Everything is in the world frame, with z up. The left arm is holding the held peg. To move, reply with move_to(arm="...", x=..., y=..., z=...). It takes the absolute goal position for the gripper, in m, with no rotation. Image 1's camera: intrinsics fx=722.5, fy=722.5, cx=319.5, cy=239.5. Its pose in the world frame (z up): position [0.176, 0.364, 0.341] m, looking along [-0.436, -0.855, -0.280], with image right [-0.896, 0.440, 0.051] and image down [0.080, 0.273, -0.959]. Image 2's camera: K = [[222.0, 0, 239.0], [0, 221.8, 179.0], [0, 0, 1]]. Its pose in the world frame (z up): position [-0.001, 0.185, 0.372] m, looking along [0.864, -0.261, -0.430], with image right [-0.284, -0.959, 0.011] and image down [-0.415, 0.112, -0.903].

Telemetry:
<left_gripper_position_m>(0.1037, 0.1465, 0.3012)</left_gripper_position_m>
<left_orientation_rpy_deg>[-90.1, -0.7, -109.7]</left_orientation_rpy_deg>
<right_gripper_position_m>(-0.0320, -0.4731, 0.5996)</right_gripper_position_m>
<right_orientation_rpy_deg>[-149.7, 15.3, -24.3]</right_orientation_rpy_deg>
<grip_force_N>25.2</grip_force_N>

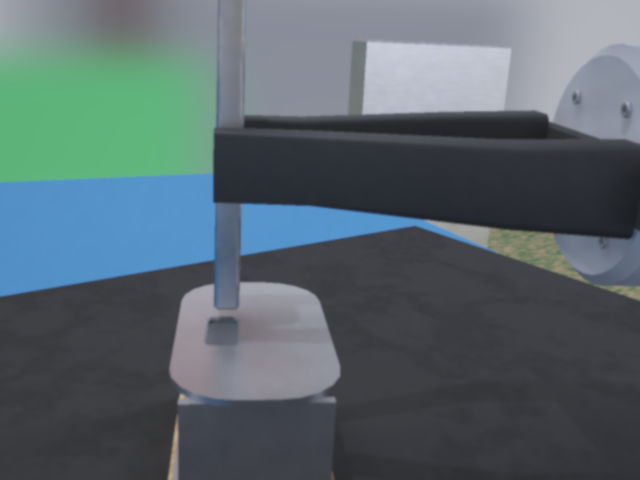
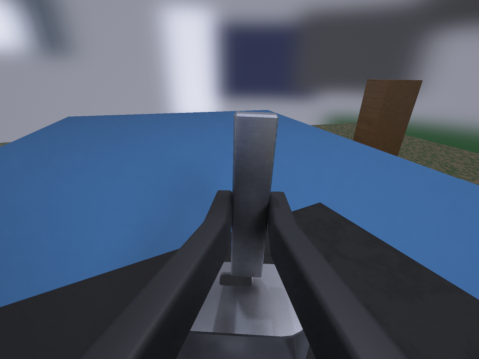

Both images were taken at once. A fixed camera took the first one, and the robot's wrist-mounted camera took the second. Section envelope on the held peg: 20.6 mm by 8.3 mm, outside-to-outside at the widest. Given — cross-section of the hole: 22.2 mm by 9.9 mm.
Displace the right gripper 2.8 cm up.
move_to(arm="right", x=-0.0320, y=-0.4731, z=0.6276)
